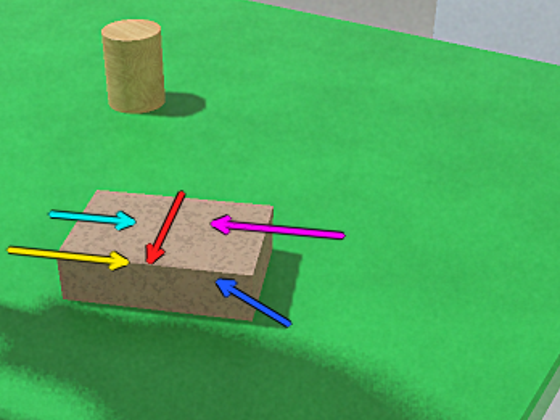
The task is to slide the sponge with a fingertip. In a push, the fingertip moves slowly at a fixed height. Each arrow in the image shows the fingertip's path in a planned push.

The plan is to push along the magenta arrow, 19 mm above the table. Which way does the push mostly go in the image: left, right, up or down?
left

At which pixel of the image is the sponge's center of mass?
(170, 251)

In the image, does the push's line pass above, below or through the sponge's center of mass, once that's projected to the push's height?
Above it

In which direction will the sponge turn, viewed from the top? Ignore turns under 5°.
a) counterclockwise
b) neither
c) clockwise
a
